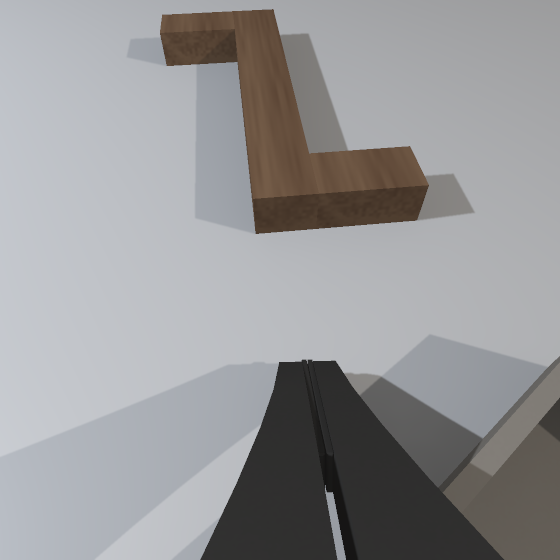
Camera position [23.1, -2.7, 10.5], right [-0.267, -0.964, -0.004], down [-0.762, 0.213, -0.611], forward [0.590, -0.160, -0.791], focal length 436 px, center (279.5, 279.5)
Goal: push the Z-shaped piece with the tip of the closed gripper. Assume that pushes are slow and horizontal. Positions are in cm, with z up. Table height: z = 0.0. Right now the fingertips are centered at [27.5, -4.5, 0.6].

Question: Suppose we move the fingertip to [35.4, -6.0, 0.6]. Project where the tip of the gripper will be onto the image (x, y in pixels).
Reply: [278, 165]

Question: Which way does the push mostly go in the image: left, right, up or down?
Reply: up

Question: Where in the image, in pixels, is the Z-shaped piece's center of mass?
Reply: [266, 98]

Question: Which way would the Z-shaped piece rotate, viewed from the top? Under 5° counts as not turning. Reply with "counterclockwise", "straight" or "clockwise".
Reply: straight

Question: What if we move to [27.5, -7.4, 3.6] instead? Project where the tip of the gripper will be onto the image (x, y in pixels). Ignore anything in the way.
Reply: [450, 272]

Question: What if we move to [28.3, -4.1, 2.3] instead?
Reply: [281, 310]
